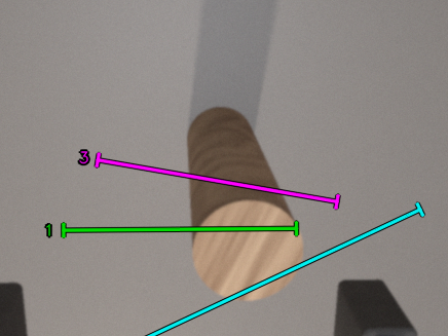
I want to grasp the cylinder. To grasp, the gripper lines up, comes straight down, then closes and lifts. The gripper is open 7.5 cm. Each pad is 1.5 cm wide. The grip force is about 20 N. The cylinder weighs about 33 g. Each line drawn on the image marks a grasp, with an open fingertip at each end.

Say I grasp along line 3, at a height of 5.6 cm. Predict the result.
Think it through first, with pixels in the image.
Open fingertips: [97, 160] and [337, 201]
Way in: clear.
The fingers overlap it by 4.3 cm from their tips.
Width at the pads: 2.7 cm
Once gripped, the pads press on it head-on.
Weight: about 33 g
Center of mass: [230, 181], 0.2 cm horizontally from the middle of where it's gripped
The pads can hold that.
Answer: It's held firmly, and lifts cleanly.
